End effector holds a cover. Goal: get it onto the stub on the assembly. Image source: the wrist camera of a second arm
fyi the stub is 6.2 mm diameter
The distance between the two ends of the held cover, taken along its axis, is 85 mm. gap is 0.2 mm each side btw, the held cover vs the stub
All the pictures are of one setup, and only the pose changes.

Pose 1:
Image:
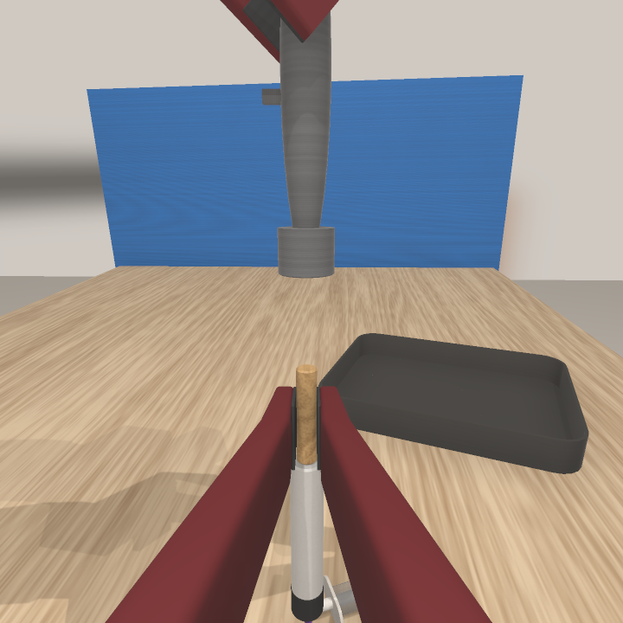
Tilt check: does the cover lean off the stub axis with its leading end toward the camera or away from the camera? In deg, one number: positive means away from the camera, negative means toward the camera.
0

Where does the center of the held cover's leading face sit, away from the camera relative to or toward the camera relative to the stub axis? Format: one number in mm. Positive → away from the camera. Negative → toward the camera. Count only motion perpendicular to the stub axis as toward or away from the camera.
0

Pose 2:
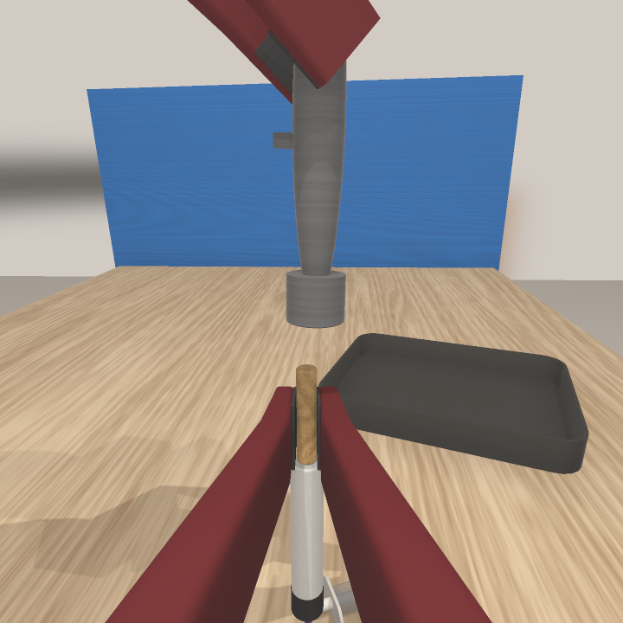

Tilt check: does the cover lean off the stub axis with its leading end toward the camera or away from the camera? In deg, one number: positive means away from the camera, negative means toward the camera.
0

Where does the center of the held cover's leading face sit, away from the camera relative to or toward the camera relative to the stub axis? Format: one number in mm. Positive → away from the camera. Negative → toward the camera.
-7

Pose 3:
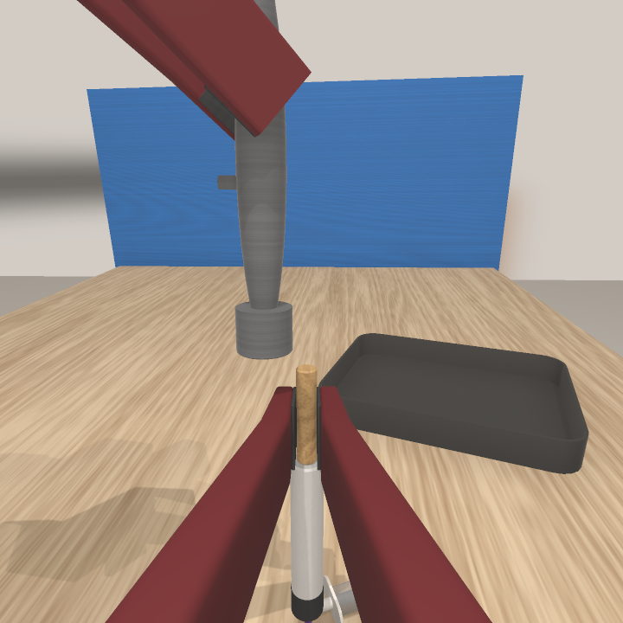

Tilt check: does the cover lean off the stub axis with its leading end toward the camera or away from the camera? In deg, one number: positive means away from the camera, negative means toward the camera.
0

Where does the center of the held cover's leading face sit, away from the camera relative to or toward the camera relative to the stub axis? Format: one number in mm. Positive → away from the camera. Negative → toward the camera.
-4

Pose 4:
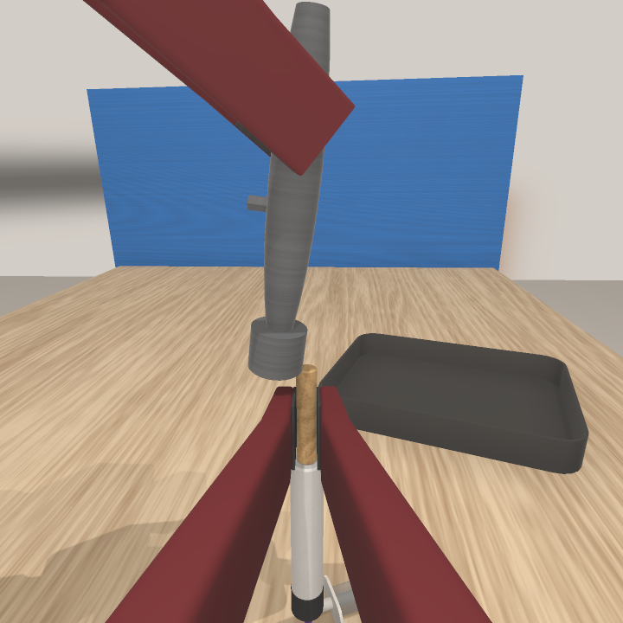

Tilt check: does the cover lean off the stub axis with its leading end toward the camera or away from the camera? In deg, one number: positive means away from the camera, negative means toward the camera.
7

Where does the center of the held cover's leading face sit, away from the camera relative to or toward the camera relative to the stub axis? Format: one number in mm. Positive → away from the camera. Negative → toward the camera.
-3

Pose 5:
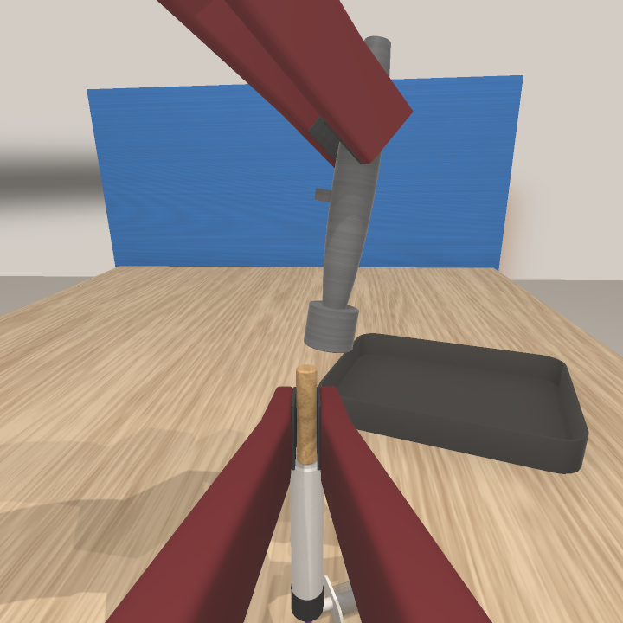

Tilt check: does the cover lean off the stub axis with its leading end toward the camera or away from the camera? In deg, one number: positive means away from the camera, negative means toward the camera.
-2

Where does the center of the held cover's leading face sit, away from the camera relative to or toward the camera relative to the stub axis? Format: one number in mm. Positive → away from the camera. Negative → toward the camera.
10

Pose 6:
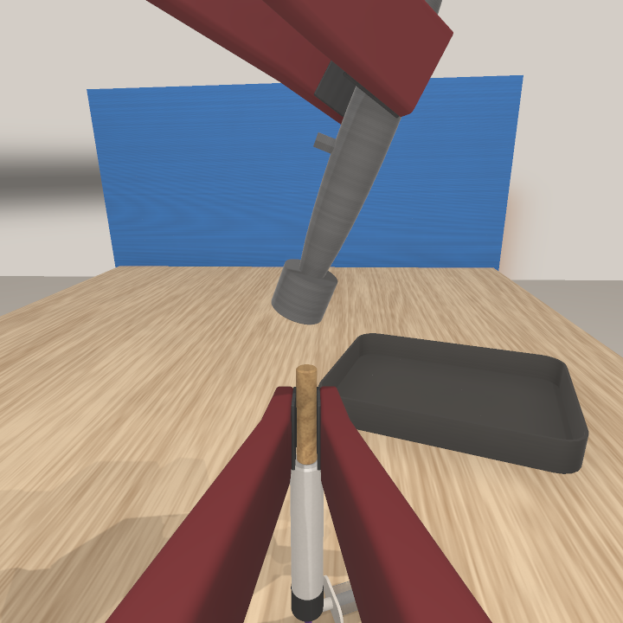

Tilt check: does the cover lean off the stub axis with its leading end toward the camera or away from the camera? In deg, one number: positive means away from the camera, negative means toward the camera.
12

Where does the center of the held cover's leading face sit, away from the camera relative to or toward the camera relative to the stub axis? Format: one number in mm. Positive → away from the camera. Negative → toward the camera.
2

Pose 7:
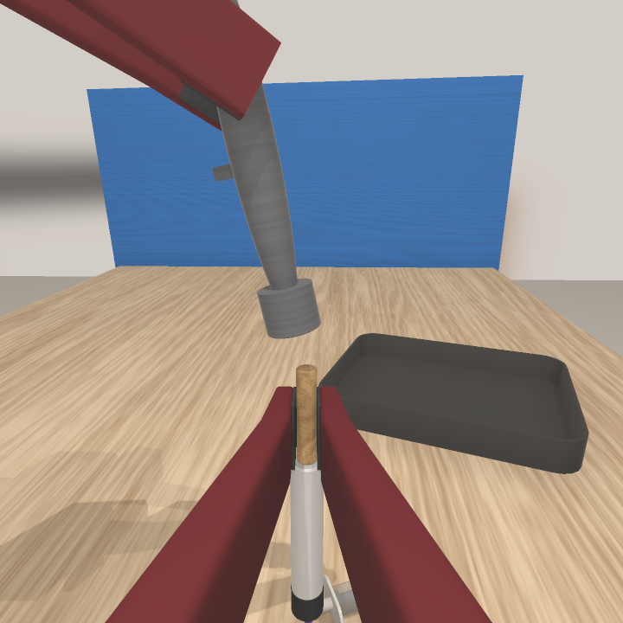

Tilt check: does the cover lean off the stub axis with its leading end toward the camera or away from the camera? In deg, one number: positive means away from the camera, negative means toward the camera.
1

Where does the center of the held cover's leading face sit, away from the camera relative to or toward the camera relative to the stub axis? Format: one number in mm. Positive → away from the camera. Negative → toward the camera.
-1
